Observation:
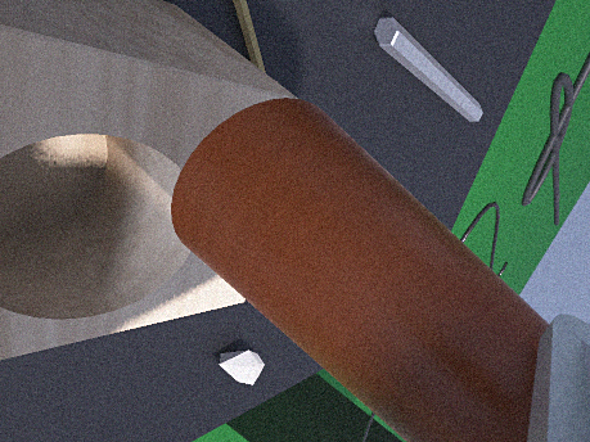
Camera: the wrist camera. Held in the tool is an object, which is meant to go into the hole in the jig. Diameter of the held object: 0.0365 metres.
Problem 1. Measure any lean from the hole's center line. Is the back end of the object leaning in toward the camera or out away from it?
away

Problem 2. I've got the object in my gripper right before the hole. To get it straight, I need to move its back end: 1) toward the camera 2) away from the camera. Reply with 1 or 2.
1

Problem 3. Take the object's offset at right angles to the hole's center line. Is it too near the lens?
No

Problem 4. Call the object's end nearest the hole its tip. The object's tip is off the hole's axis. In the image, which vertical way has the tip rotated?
Up

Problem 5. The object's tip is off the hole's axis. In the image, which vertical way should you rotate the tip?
Down

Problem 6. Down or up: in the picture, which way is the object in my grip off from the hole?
up

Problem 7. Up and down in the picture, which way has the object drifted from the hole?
Up

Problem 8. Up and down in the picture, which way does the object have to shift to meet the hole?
Down
